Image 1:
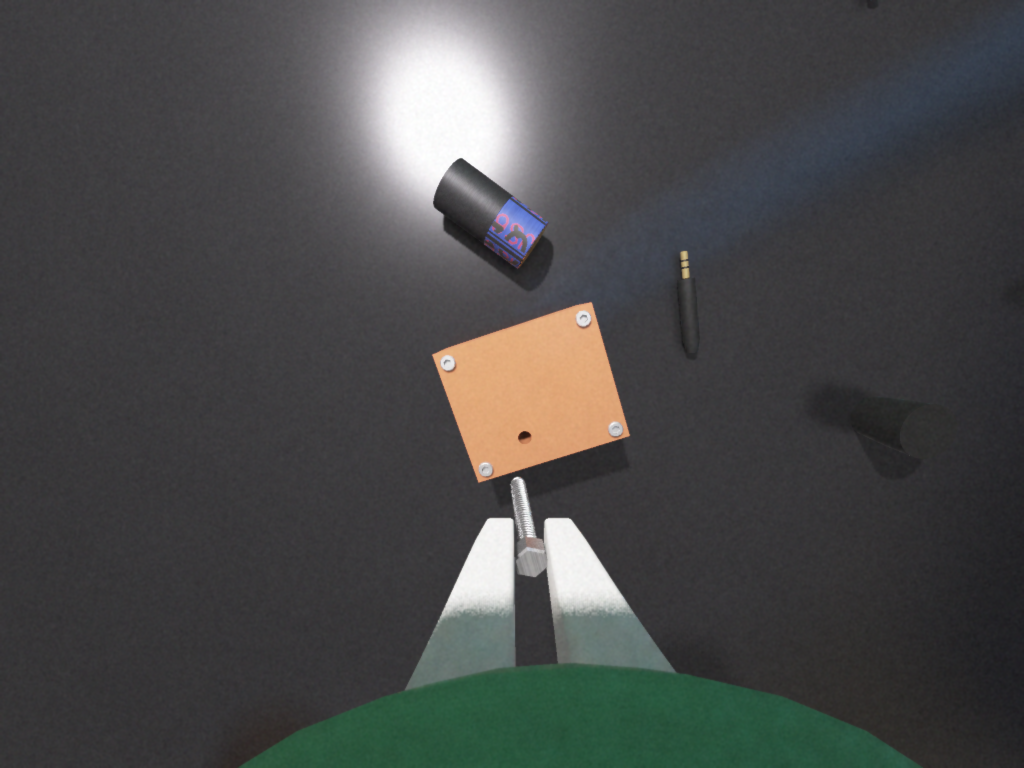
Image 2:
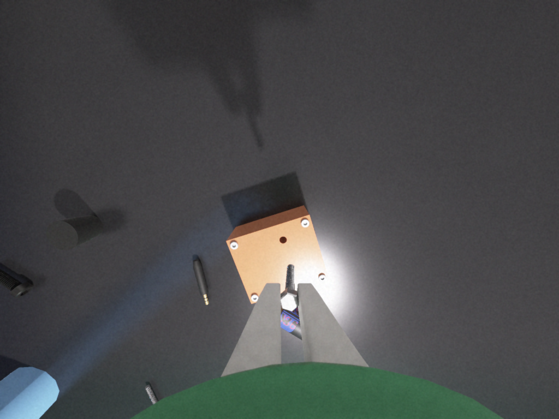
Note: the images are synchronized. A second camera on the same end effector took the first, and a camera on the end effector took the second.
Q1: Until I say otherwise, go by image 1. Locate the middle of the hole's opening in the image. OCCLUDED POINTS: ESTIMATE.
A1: (524, 437)
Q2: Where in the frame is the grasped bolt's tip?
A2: (517, 483)
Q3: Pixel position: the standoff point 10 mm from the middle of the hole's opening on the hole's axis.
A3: (525, 444)
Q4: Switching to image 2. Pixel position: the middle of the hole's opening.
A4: (283, 240)
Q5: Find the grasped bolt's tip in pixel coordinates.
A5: (290, 267)
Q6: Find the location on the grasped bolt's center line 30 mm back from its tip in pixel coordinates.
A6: (289, 292)
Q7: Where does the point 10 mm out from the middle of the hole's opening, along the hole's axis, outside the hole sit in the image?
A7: (283, 244)
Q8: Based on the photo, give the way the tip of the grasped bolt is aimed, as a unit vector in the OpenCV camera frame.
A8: [0.07, -0.12, 0.99]
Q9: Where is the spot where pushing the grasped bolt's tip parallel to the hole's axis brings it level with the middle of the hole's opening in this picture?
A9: (287, 239)
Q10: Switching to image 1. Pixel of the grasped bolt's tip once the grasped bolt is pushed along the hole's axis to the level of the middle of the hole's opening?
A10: (516, 438)
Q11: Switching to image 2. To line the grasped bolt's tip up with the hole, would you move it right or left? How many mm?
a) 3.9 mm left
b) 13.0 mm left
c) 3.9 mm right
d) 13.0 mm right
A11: a
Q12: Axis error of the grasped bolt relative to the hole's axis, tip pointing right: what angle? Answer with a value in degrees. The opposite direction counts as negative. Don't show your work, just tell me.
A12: 4
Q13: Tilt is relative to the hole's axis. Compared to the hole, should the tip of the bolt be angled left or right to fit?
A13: Left.
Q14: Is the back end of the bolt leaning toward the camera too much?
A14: Yes
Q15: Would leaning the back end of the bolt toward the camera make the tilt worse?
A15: Yes
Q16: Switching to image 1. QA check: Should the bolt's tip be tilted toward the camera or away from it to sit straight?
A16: The tip should be tilted 5° away from the camera.
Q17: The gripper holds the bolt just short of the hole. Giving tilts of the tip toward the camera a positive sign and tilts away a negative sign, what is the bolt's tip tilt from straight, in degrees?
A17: +5°
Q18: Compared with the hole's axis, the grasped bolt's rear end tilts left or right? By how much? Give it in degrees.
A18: right, 4°
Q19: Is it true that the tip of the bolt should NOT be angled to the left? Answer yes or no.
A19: yes
